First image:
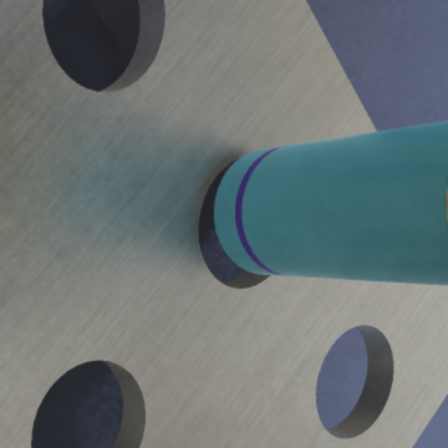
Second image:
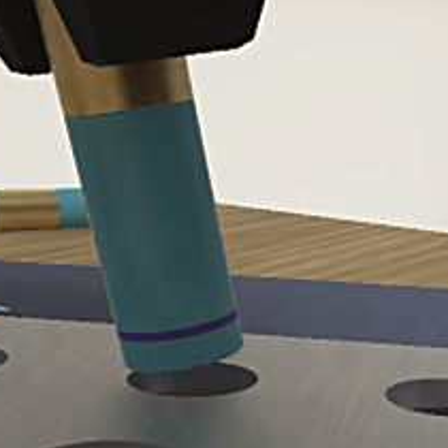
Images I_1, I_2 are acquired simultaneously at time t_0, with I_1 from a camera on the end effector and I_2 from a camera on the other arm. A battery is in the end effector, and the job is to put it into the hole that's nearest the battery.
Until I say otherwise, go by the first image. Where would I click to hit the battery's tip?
[264, 212]
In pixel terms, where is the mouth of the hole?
[248, 223]
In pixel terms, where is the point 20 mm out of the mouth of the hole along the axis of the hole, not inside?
[415, 238]
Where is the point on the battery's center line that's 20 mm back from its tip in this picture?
[418, 205]
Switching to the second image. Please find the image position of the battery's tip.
[185, 356]
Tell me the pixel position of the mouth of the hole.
[193, 377]
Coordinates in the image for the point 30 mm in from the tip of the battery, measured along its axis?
[127, 95]
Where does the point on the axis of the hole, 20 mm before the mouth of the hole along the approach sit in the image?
[189, 209]
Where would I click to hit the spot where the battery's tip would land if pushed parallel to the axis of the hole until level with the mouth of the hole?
[186, 375]
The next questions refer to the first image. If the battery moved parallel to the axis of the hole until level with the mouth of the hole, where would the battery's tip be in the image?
[247, 211]
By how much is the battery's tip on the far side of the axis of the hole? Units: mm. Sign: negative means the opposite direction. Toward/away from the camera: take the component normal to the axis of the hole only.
0
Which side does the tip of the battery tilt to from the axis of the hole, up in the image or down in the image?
down
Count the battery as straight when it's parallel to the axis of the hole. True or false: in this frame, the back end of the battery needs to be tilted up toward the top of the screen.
False
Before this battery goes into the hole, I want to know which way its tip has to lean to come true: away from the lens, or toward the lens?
Toward the lens
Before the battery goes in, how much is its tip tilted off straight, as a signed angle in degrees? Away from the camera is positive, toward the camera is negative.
+9°
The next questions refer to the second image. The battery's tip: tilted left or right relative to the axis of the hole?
right
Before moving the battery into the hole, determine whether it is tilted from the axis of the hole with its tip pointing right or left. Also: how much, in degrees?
right, 11 degrees
